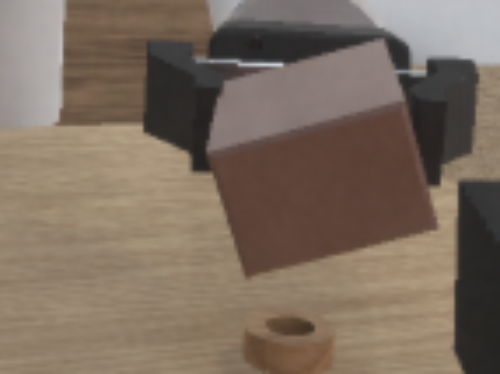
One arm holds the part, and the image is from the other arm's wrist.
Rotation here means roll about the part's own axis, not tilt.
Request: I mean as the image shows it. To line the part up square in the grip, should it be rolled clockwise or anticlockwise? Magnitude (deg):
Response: 19° clockwise
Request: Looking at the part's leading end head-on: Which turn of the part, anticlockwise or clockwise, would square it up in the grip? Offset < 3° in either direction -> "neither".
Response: clockwise
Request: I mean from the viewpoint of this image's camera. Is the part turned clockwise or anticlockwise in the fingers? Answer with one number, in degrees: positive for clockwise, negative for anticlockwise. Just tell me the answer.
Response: -19
